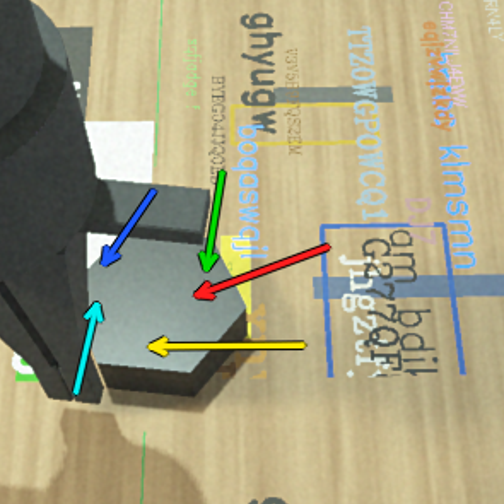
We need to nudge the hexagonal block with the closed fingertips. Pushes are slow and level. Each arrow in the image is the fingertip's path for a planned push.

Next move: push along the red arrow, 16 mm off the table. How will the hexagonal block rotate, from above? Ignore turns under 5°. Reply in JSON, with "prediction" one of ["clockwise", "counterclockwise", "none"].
{"prediction": "none"}
